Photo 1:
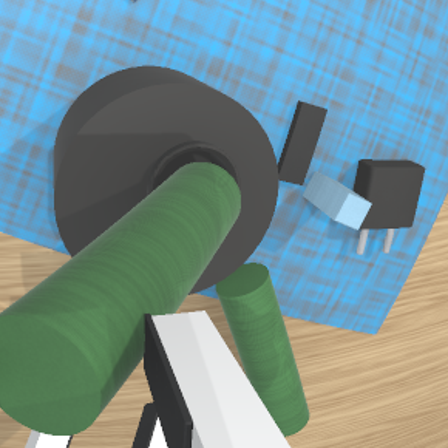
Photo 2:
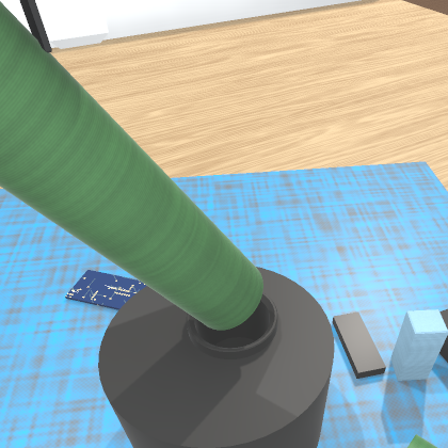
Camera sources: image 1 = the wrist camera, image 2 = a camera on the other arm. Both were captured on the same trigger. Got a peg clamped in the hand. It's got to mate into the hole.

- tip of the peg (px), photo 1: (202,200)
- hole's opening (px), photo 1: (195,189)
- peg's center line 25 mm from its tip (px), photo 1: (182,223)
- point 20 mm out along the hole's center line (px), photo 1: (209,207)
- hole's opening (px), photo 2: (232,315)
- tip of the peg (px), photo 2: (229,294)
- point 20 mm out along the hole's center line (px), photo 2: (228,279)
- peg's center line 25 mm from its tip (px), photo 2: (191,262)
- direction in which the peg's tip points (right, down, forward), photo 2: [0.43, 0.39, 0.81]
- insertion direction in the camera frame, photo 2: [-0.01, 0.67, 0.74]
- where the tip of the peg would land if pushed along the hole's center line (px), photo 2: (231,315)
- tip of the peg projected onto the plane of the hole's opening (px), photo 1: (194,189)

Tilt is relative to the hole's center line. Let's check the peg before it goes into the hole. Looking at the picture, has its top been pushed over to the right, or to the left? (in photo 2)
Left

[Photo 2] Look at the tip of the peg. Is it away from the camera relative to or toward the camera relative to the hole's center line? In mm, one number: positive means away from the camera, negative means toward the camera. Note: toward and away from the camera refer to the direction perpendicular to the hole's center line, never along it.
-0.1

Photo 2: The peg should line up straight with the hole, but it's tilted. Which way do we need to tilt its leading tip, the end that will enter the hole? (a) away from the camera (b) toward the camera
b

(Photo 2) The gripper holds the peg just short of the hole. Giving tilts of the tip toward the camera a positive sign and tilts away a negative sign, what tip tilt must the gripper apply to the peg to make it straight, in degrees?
+12°
